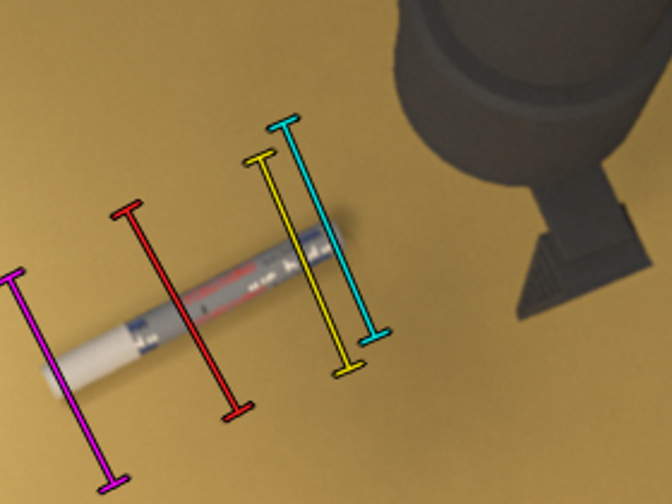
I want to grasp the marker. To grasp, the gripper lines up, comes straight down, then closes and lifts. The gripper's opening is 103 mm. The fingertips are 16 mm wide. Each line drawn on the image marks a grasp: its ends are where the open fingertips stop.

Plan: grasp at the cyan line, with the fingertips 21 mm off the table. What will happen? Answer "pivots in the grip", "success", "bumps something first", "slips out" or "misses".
misses
